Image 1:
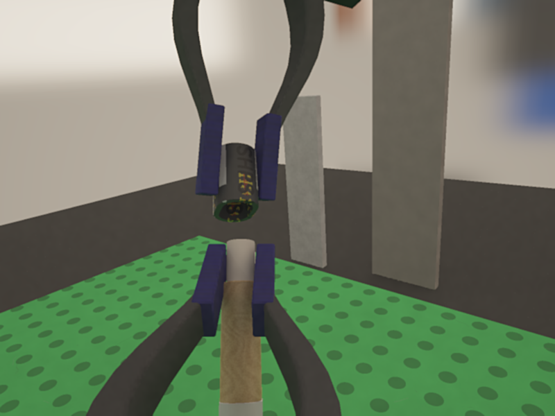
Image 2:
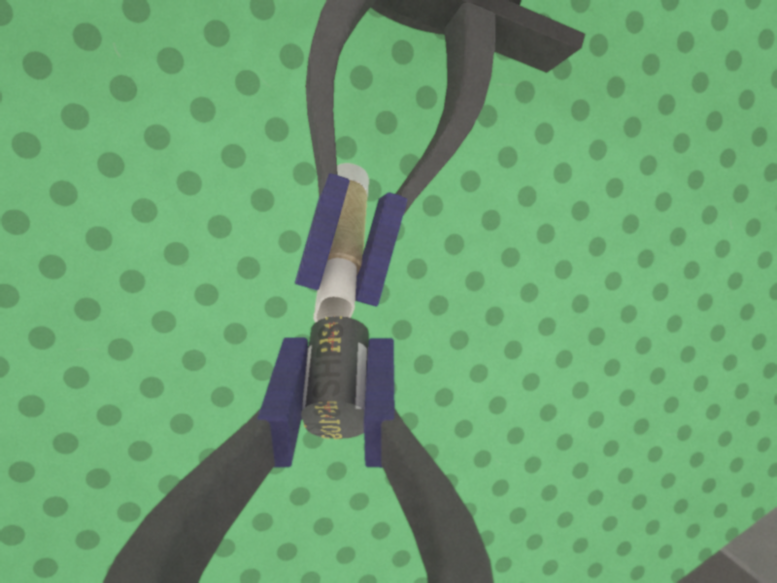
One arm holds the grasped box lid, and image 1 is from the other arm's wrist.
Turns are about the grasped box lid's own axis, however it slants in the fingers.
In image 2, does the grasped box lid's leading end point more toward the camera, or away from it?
away
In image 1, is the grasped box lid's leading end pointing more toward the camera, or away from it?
toward
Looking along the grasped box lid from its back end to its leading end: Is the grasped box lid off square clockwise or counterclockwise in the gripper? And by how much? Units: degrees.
0°
